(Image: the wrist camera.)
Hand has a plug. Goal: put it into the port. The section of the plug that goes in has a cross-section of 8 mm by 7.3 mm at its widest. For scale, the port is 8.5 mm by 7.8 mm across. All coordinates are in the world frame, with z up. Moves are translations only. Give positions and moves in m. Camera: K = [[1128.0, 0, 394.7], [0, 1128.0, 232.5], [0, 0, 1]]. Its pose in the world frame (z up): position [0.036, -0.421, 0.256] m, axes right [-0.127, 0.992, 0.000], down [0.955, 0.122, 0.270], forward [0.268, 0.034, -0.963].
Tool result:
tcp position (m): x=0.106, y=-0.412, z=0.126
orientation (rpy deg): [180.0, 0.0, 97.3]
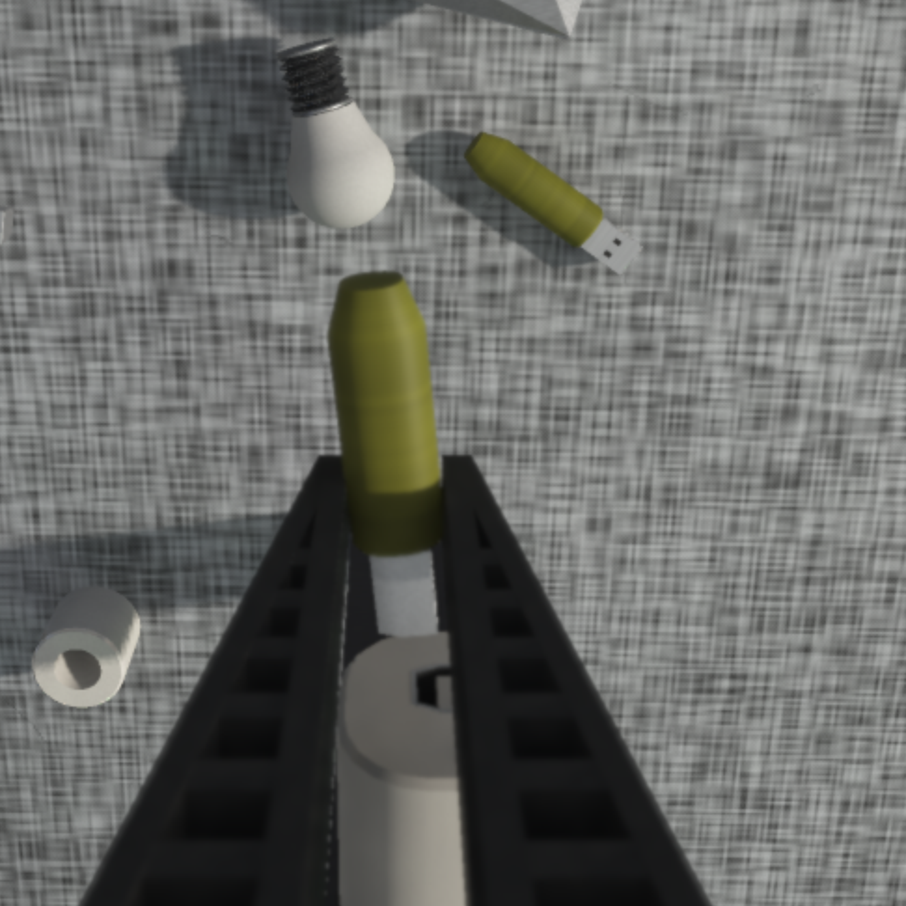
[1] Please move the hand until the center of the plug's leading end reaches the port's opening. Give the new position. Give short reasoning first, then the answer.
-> Now at x=0.106, y=-0.412, z=0.126
Move by x=0.009, y=0.006, z=0.001
x: 0.106 + 0.009 = 0.115
y: -0.412 + 0.006 = -0.406
z: 0.126 + 0.001 = 0.127
Answer: x=0.115, y=-0.406, z=0.127
